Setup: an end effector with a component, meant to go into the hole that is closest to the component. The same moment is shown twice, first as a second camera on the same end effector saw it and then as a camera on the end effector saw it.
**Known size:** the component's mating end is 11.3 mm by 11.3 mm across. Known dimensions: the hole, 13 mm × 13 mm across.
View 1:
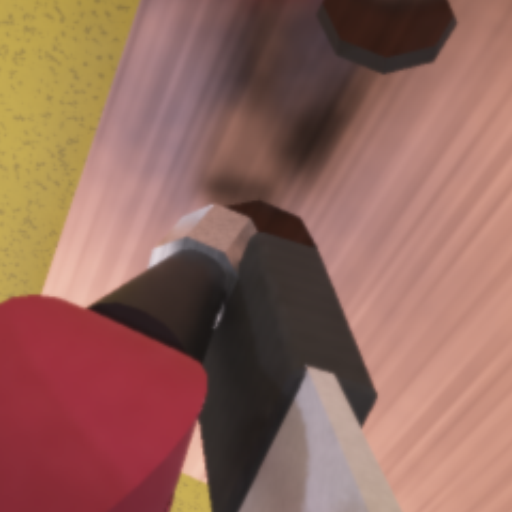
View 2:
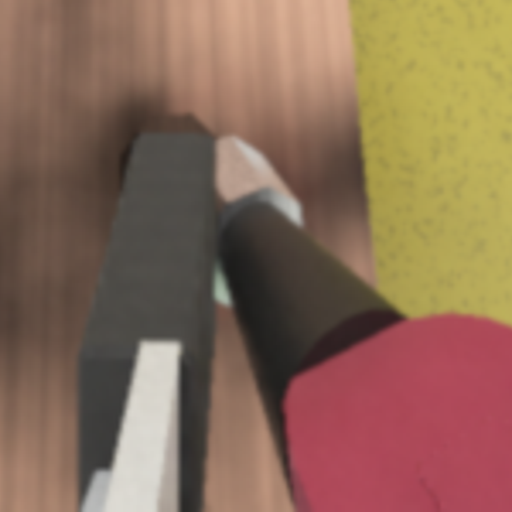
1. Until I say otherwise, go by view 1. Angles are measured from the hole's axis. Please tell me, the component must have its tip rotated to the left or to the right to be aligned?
To the left.
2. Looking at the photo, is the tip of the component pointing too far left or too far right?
It's pointing too far right.
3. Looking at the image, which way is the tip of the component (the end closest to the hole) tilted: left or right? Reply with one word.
right
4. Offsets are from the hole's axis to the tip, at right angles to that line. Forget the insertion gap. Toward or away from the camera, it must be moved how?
Away from the camera
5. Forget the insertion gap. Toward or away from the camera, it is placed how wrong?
Too much toward the camera
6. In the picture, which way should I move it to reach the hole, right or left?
right
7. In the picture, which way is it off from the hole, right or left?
left
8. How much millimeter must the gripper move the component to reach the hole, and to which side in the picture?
4 mm to the right
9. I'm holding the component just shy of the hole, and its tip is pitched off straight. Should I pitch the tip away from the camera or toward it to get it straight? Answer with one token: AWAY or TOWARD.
TOWARD
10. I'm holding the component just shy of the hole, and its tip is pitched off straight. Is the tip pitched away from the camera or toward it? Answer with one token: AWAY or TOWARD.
AWAY
